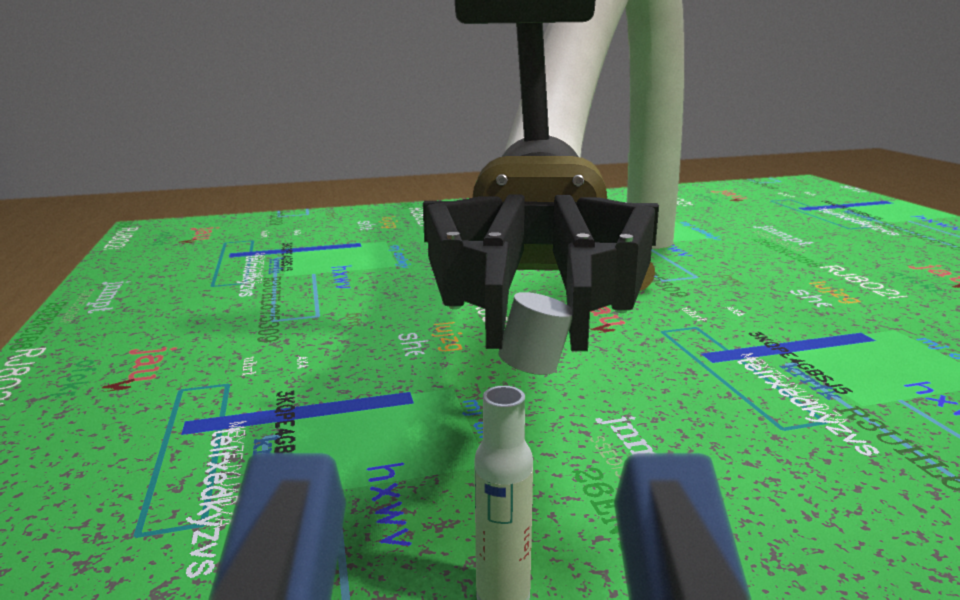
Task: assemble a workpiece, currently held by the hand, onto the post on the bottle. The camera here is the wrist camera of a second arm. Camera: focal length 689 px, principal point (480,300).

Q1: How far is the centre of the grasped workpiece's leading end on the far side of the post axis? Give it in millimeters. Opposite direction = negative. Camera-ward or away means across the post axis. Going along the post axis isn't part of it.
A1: -6
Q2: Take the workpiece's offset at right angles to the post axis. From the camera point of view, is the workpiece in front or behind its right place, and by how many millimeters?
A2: In front, 6 mm
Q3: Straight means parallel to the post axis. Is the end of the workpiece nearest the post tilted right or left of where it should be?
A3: left
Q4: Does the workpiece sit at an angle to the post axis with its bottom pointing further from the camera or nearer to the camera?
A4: nearer
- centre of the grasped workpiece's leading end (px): (527,361)
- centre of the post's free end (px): (504,395)
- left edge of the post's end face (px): (482,395)
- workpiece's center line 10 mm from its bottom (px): (535,332)
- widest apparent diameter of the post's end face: 42 px
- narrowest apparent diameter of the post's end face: 21 px
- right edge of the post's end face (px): (525,395)
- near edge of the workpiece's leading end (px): (528,373)
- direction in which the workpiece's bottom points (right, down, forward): [-0.25, 0.92, 0.30]
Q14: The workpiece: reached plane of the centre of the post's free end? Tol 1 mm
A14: no
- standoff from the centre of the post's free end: 16 mm
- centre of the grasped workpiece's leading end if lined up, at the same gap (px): (504,353)
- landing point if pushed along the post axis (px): (526,404)
